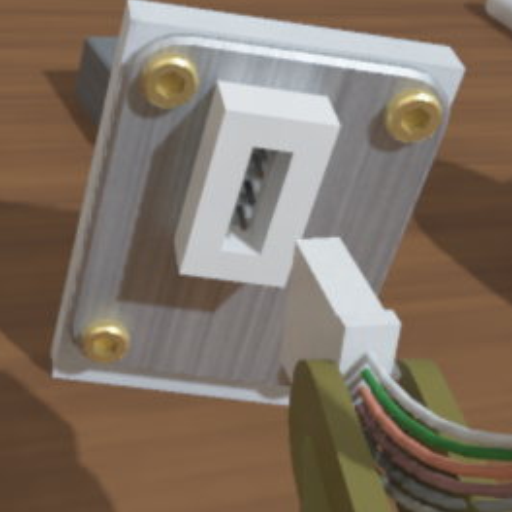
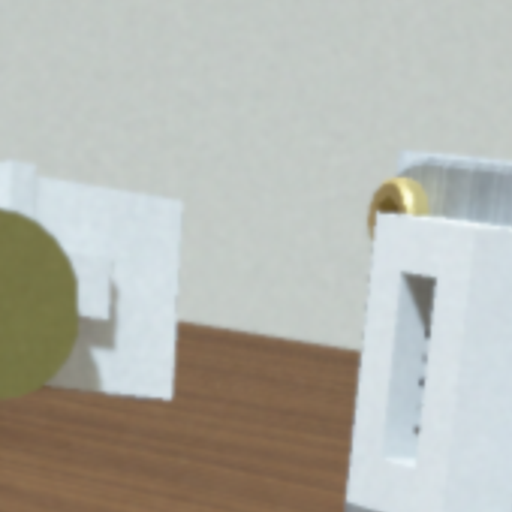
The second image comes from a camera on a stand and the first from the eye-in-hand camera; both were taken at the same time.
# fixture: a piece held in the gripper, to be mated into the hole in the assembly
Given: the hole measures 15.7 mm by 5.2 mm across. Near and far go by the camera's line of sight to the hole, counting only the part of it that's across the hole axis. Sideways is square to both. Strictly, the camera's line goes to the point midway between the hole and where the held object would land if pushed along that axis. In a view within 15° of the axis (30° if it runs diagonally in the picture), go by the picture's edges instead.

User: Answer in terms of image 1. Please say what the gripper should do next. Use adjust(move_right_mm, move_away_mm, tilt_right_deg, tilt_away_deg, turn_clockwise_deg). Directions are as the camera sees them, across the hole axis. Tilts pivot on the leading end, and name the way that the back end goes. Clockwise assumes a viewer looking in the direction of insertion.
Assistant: adjust(-2.3, 3.6, -6, 1, 9)
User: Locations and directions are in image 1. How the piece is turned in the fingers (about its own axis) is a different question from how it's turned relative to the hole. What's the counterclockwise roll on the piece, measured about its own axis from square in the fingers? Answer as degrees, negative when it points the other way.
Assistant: 0
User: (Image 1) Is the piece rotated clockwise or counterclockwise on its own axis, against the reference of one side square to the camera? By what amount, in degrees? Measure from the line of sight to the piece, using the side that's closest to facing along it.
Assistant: 29° clockwise
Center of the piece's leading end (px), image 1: (307, 298)
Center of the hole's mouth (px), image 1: (256, 203)
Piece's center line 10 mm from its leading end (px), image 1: (340, 359)
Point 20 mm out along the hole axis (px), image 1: (286, 305)
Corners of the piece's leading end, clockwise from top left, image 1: (294, 238), (337, 235), (320, 354), (279, 356)
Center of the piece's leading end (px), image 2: (162, 302)
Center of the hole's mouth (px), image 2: (408, 369)
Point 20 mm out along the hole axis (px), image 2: (199, 359)
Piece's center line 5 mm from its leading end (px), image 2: (108, 294)
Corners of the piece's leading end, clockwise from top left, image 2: (151, 206), (185, 201), (174, 399), (140, 400)
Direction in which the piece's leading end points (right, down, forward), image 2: [0.78, 0.01, 0.63]
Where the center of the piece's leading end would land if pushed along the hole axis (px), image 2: (415, 318)
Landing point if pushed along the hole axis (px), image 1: (267, 174)
